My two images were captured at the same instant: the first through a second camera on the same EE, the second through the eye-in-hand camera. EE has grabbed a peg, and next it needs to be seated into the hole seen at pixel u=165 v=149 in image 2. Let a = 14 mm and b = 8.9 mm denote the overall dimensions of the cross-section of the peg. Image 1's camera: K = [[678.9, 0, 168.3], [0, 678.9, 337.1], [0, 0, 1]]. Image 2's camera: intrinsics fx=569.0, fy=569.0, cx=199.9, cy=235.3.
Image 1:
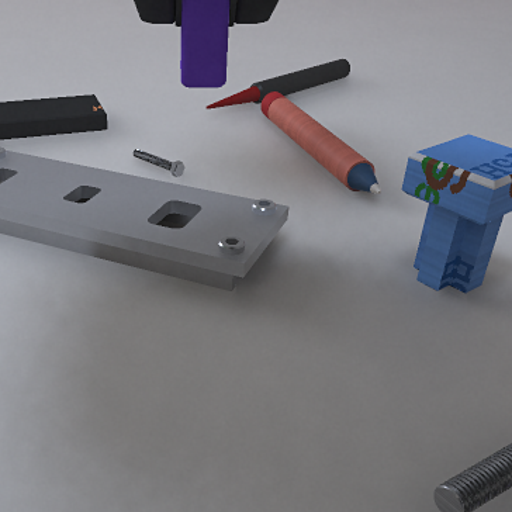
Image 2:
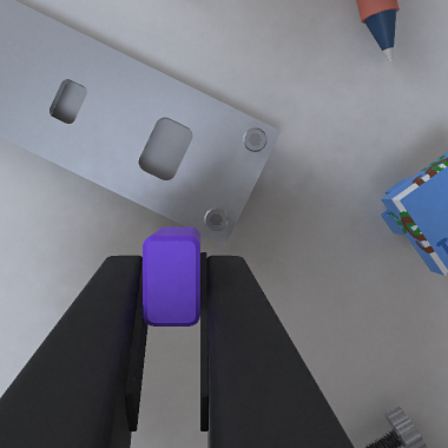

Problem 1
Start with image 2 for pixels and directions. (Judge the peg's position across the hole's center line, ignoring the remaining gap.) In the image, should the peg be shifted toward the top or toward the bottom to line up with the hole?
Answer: Toward the top
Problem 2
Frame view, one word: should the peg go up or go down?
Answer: up
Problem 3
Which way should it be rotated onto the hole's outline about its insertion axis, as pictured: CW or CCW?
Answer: CW
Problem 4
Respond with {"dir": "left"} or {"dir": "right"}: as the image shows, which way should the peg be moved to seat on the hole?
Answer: {"dir": "left"}
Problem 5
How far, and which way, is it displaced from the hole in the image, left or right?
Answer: 5.1 mm right
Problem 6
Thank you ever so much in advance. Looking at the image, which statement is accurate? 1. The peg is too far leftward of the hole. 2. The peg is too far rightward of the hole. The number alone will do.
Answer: 2
